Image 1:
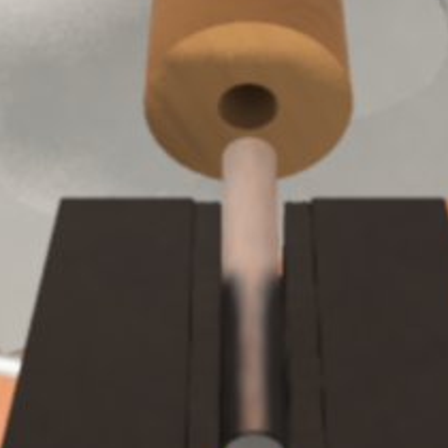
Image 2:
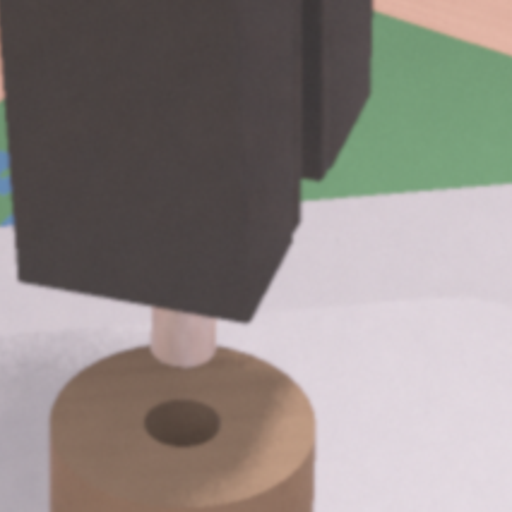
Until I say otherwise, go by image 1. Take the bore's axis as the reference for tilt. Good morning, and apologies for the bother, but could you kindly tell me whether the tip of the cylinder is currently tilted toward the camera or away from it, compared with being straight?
Away

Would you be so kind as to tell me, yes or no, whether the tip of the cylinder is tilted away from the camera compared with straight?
Yes

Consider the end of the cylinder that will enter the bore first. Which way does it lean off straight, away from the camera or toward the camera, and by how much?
Away from the camera, 2°
